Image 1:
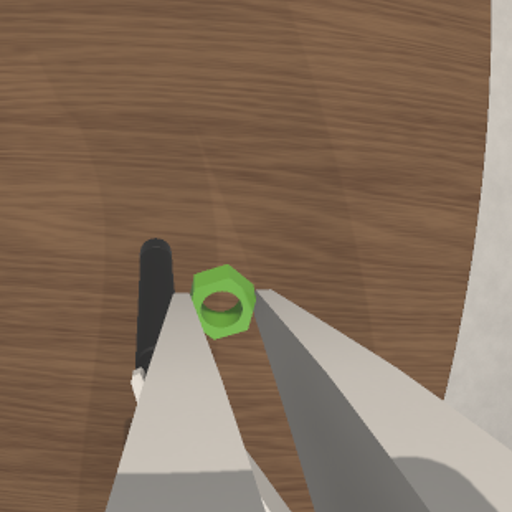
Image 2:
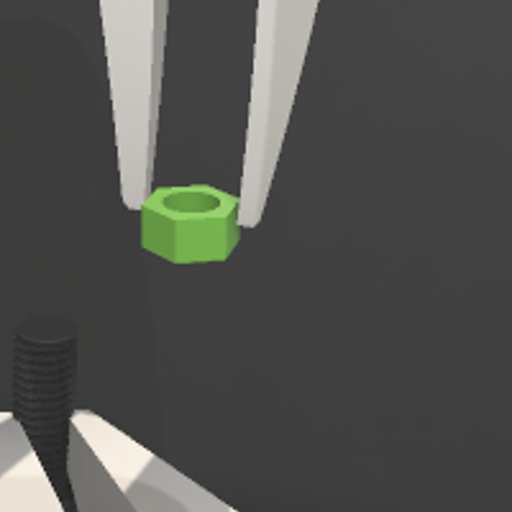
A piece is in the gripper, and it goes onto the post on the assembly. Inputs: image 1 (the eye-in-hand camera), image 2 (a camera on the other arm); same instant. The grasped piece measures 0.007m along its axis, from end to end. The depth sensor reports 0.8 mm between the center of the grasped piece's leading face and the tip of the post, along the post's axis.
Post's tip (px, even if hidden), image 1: [159, 415]
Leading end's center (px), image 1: [220, 294]
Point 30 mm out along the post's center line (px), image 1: [161, 502]
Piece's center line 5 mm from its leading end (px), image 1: [221, 305]
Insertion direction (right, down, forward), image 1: [0.02, -0.36, 0.93]
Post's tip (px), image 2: [45, 326]
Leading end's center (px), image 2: [191, 244]
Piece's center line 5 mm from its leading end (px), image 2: [191, 213]
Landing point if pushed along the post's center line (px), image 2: [190, 249]
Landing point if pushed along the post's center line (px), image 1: [219, 292]
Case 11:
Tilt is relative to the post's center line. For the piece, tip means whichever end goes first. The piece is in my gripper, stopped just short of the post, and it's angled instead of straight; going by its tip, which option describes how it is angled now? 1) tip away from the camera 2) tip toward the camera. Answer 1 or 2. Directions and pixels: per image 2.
1
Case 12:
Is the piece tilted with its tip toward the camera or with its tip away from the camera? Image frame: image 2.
It's tilted 3.3° with its tip away from the camera.
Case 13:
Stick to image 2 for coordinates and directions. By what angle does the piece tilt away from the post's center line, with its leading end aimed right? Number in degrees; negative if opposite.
4.5
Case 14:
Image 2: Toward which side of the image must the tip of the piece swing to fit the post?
Left
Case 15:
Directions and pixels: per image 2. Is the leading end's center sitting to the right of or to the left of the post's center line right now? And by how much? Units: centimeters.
Right, 1.9 cm
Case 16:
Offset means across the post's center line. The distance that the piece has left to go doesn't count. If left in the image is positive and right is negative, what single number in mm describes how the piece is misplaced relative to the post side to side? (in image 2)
-19 mm
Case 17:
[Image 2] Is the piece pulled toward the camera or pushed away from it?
pushed
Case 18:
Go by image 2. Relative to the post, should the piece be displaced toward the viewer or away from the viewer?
Toward the viewer
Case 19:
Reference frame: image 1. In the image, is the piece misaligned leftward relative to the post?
No
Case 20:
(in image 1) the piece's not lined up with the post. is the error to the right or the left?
to the right
